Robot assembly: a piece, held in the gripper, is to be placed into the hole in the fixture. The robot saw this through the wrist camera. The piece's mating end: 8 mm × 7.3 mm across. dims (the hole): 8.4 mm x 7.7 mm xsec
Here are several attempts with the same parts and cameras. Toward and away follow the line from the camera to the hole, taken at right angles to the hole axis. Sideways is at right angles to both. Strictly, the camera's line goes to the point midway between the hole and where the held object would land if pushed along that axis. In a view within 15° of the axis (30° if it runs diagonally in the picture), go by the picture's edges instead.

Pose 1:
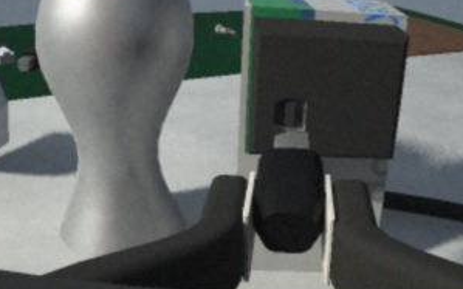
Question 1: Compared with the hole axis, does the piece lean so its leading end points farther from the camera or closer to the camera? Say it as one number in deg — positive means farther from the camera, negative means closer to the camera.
-2

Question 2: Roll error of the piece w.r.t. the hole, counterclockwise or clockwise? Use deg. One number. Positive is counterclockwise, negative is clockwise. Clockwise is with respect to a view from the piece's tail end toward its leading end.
+2

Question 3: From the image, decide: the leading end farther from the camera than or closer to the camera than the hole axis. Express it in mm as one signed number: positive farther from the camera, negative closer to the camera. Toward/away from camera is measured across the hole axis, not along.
+3.1

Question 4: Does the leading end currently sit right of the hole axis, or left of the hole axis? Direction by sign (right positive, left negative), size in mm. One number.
-0.8

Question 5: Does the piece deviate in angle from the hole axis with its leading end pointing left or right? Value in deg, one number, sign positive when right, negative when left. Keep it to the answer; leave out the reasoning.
+4

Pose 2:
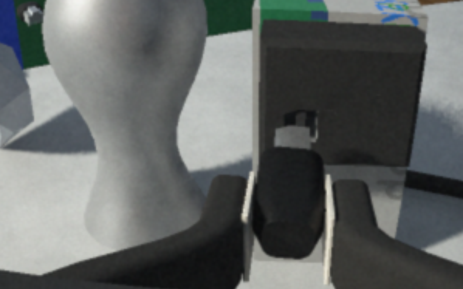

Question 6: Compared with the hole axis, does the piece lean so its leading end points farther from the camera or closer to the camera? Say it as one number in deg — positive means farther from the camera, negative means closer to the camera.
0

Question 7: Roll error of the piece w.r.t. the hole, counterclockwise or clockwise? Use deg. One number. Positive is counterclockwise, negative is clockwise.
-4

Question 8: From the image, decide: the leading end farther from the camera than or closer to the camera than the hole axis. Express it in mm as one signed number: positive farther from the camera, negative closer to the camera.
-0.4

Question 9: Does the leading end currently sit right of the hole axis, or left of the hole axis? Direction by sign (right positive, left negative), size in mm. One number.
-2.0

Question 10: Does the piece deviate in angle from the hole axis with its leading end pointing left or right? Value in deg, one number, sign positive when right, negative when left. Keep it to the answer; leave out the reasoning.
0

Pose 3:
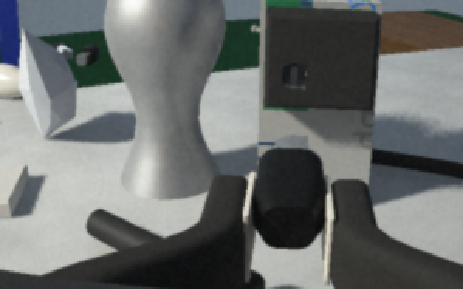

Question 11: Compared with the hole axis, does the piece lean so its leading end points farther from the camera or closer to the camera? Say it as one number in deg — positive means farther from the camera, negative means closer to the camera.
0

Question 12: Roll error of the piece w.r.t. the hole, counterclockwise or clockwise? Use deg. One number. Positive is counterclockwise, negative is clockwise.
0

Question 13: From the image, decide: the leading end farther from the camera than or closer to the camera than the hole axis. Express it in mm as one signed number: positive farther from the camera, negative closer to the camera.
0.0

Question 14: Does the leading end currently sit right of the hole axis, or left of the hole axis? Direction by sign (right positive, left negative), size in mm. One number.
0.0

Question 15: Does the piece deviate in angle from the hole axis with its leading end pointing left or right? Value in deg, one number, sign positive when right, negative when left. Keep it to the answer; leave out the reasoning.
0

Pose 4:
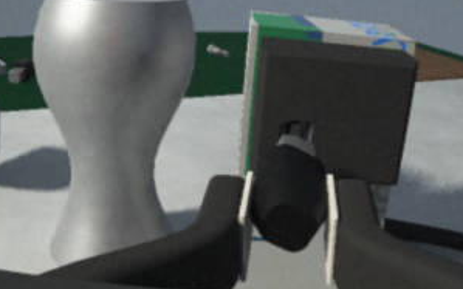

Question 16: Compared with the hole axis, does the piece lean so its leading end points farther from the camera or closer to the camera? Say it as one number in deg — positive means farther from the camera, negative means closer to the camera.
-1

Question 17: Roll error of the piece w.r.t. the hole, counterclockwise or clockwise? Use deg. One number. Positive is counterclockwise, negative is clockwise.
-23

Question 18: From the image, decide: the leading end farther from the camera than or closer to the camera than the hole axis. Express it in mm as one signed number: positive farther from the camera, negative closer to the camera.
+0.3

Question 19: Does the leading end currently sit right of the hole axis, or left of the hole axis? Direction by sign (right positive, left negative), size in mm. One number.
-1.5

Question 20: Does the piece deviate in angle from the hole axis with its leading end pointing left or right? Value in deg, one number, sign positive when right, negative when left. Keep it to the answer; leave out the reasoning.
+5

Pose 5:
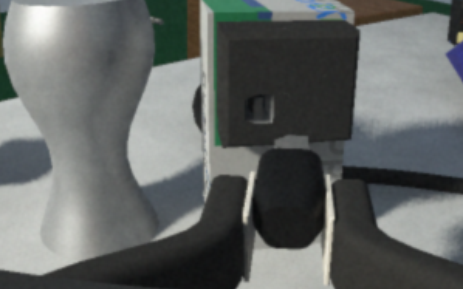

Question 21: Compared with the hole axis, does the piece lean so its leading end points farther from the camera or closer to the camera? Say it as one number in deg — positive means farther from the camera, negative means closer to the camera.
+9

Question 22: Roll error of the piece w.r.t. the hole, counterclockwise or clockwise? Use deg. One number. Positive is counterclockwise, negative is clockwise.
0

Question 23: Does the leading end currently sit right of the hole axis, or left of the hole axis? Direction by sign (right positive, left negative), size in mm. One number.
+2.3

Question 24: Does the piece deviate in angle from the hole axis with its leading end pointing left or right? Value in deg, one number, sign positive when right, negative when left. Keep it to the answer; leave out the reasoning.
+11

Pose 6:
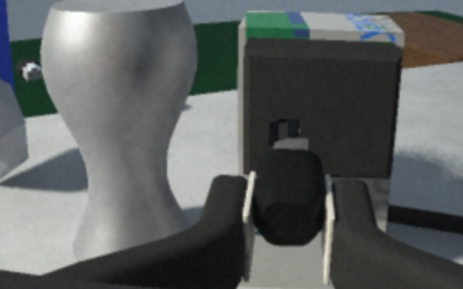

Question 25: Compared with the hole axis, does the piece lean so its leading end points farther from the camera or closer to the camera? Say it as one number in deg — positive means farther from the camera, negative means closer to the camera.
+2

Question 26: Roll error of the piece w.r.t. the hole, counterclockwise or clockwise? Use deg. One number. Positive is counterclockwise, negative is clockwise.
0

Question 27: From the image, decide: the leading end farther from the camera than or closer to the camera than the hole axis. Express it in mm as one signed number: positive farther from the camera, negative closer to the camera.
+0.4

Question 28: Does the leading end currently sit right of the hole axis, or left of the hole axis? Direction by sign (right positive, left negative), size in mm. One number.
+2.0

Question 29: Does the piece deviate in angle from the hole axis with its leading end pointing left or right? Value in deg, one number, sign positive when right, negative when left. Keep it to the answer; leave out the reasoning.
0
